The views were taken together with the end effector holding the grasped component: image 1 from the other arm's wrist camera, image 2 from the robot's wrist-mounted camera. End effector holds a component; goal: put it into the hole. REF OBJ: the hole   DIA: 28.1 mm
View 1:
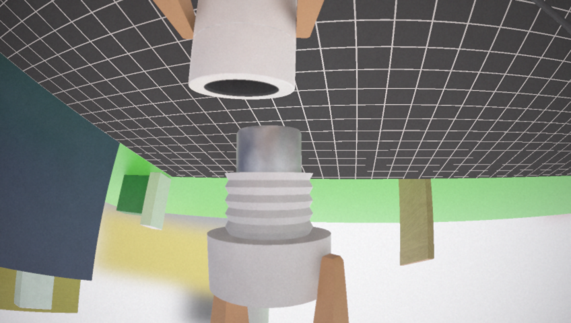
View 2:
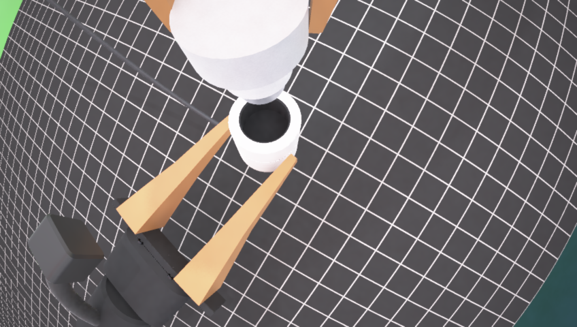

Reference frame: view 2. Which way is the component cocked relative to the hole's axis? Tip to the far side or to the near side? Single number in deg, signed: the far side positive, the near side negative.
1
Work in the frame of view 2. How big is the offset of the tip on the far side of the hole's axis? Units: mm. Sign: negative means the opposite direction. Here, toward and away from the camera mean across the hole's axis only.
14.4
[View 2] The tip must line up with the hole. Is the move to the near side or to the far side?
near side
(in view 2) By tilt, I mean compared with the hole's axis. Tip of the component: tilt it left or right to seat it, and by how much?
Left by 5°
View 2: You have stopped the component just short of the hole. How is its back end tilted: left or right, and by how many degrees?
Left, 5°
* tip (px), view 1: (269, 131)
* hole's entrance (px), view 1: (241, 89)
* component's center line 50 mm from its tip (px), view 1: (269, 250)
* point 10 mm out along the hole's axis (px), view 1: (240, 113)
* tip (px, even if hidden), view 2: (260, 83)
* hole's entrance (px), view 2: (264, 118)
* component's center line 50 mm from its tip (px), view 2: (243, 25)
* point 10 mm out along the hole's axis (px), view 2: (263, 111)
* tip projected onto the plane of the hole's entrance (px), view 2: (262, 96)
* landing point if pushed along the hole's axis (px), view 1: (270, 94)
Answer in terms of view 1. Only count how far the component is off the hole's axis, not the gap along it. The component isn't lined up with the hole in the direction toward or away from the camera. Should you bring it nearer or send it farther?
Nearer
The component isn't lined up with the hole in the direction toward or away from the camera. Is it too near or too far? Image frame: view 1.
Too far
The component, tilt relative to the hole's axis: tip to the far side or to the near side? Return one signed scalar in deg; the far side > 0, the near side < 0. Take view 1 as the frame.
5
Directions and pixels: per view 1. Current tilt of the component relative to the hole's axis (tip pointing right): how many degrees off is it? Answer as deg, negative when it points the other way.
-1
